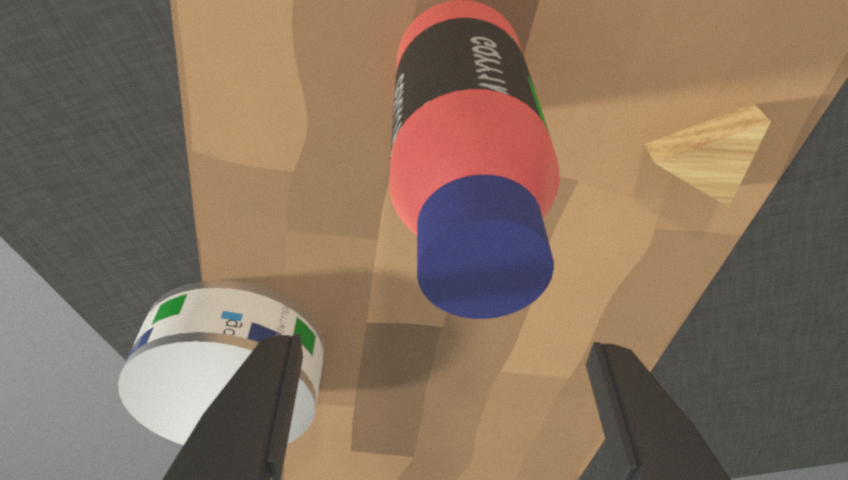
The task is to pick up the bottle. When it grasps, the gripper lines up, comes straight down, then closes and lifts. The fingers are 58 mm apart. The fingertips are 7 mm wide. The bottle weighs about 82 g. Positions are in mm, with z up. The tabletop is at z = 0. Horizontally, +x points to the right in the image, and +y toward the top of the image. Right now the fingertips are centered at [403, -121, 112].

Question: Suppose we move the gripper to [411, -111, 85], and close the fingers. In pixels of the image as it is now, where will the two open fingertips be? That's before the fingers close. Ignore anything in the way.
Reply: [348, 219] and [603, 228]

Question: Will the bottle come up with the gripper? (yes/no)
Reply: yes

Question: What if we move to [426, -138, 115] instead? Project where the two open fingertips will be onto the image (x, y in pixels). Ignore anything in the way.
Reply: [415, 407] and [680, 412]

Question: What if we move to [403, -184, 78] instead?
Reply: [345, 390] and [528, 394]

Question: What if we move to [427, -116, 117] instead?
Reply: [418, 348] and [720, 355]

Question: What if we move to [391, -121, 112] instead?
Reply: [240, 345] and [528, 352]

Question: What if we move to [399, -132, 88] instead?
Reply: [306, 293] and [542, 300]

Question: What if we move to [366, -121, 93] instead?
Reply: [146, 278] and [404, 285]

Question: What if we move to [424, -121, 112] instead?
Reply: [406, 344] and [691, 351]

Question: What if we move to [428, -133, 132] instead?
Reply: [427, 467] and [729, 473]
